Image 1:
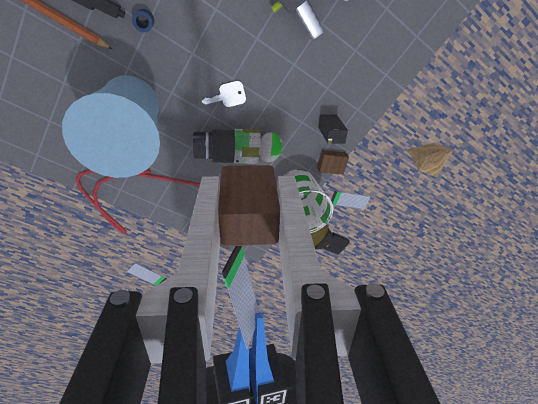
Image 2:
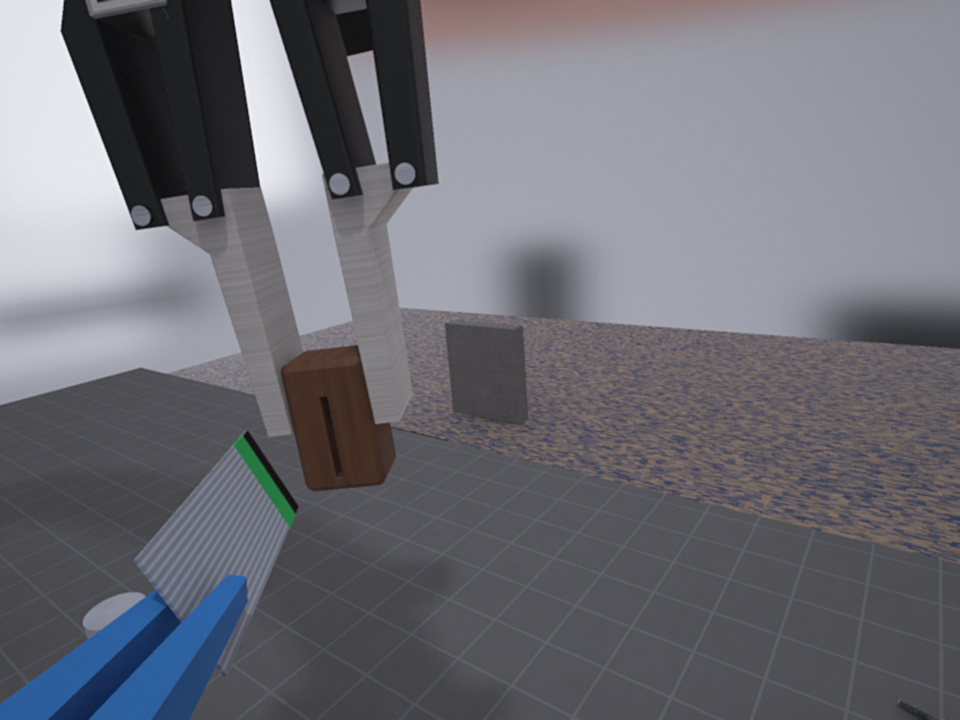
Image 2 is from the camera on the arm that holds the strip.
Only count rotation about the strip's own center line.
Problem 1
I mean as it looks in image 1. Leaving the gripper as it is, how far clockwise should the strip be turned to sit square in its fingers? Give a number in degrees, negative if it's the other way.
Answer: -32

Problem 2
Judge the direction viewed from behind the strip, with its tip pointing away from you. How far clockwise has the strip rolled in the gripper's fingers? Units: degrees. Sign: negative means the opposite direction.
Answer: -32

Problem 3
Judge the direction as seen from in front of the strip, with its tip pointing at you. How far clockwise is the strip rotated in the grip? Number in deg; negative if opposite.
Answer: 32

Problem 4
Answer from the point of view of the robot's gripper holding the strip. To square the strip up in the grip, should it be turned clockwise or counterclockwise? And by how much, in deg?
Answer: clockwise, 32°
